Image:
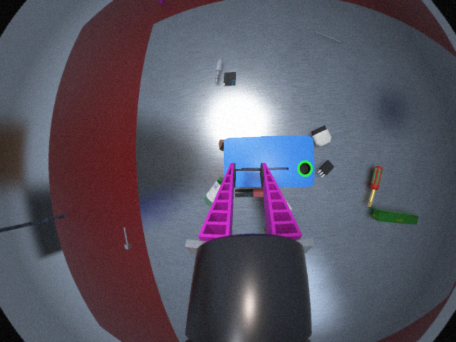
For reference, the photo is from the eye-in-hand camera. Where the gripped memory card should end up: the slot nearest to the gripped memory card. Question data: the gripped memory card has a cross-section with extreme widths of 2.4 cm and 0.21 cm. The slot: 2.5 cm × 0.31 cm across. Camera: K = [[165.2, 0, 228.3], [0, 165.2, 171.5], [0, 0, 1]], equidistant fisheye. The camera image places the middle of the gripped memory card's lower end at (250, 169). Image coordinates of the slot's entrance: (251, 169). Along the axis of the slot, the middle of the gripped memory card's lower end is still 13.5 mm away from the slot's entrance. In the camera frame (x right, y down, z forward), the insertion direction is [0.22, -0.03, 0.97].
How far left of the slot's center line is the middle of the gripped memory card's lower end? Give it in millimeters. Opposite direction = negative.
0
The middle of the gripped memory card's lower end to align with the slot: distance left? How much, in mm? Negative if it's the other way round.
0
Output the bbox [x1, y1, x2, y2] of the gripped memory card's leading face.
[240, 168, 260, 170]
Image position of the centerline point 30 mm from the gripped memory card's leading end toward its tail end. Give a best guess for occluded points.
(247, 169)
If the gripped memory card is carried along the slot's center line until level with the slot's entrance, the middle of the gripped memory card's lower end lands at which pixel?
(251, 169)
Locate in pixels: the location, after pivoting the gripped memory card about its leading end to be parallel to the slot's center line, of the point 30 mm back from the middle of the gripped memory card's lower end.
(247, 169)
